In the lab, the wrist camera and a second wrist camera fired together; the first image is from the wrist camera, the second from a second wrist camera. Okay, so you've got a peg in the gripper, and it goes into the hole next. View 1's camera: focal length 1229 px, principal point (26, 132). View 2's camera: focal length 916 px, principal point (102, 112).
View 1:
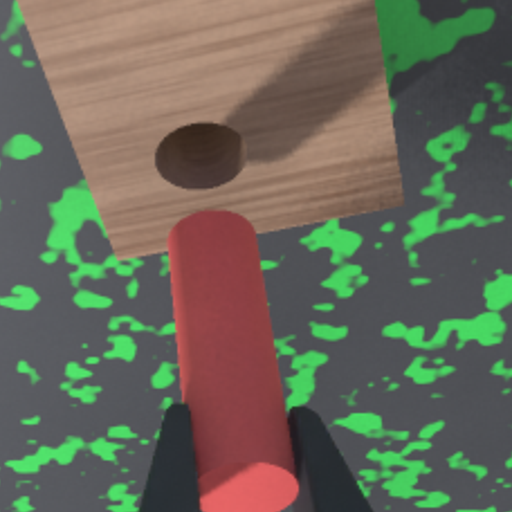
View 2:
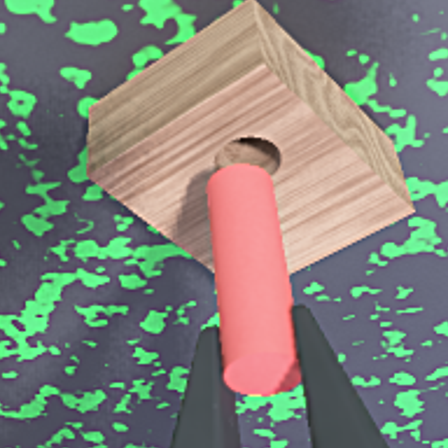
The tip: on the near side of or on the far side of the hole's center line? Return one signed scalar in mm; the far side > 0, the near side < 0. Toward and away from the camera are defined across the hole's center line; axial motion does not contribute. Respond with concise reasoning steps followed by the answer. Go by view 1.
View 1: tip at (211, 240), hole at (201, 157)
View 2: tip at (239, 187), hole at (247, 161)
Let g be the gap along the axis, d the offset away from view 1's camera, and s the offset to the right in view 1
s ≈ 0.0 mm
In view 1 it looks 9.6 mm out along the axis: 0.69 g + 0.72 d = 9.6
In view 2 it looks 3.8 mm out along the axis: 0.72 g - 0.64 d + 0.29 s = 3.8
Solving: g = 9.2 mm, d = 4.5 mm
Final answer: 4.5
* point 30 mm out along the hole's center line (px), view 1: (228, 364)
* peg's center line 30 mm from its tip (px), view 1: (241, 470)
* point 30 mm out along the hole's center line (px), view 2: (269, 315)
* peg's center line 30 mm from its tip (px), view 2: (262, 358)
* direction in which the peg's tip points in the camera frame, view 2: [0.02, -0.67, 0.74]
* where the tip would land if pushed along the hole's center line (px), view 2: (234, 145)
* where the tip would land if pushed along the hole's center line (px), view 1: (204, 183)
